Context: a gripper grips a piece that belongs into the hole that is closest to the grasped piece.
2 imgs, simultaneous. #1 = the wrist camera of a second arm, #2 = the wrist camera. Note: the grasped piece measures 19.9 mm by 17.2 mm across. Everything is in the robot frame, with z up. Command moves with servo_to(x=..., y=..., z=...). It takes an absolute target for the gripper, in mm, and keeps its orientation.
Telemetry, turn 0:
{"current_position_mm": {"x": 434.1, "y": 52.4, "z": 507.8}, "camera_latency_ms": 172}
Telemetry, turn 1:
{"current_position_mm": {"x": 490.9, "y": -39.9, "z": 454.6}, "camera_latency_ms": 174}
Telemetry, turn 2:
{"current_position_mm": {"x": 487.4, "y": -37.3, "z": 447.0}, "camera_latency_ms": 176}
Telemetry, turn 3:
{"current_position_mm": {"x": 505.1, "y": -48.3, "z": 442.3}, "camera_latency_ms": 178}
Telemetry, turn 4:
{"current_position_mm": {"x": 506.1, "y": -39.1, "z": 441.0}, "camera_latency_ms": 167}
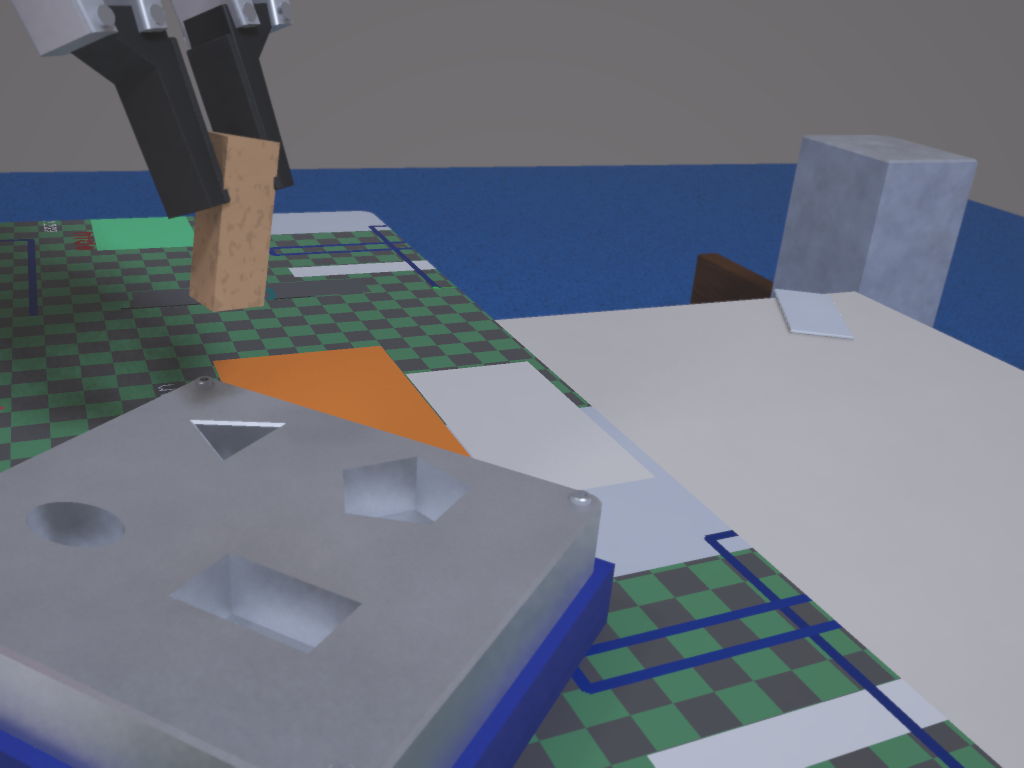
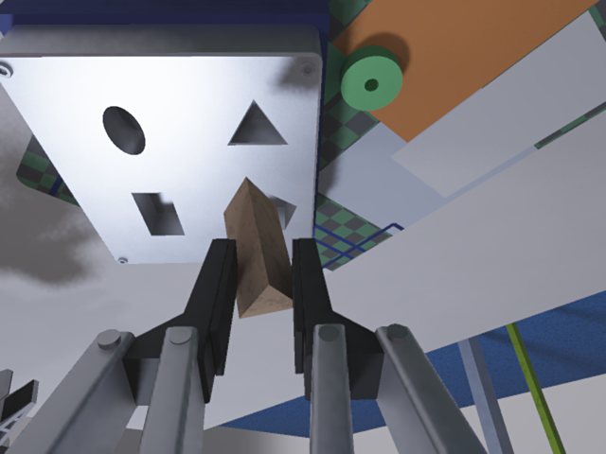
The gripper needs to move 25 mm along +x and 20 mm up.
servo_to(x=531.1, y=-39.1, z=461.0)

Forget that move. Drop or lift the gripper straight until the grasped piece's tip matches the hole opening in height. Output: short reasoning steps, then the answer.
Now at {"x": 506.1, "y": -39.1, "z": 441.0}
Move by {"x": 0.0, "y": 0.0, "z": -39.2}
x: 506.1 + 0.0 = 506.1
y: -39.1 + 0.0 = -39.1
z: 441.0 - 39.2 = 401.8
Answer: servo_to(x=506.1, y=-39.1, z=401.8)

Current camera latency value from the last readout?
167 ms

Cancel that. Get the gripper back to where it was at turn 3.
servo_to(x=505.1, y=-48.3, z=442.3)
